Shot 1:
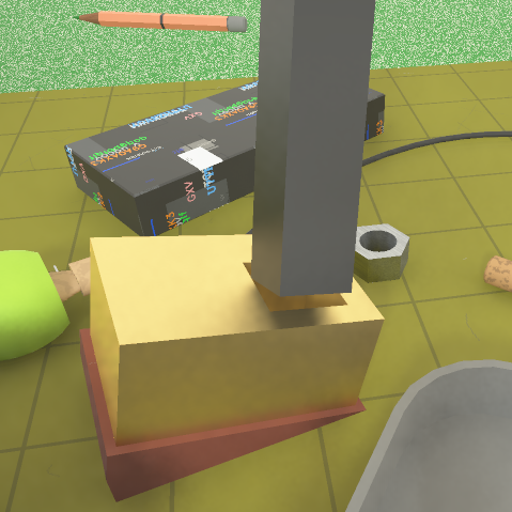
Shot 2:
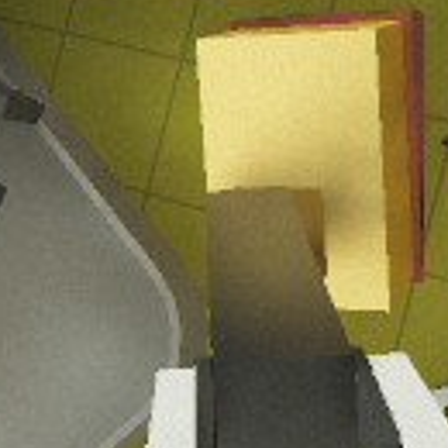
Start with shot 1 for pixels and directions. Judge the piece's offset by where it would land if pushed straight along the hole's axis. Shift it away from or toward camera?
Away

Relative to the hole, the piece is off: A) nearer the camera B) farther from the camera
A

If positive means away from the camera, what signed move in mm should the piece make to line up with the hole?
+6 mm

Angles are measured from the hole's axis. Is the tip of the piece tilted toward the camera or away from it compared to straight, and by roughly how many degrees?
Toward the camera, 19°

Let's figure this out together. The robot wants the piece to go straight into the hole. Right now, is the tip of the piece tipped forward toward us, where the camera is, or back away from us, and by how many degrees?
Forward toward us, 19 degrees.

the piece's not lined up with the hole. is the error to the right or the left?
to the right

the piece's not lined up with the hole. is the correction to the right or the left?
to the left

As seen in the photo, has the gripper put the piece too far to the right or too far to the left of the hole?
It has put it too far to the right.

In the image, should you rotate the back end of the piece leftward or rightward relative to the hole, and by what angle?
Rightward, 9°
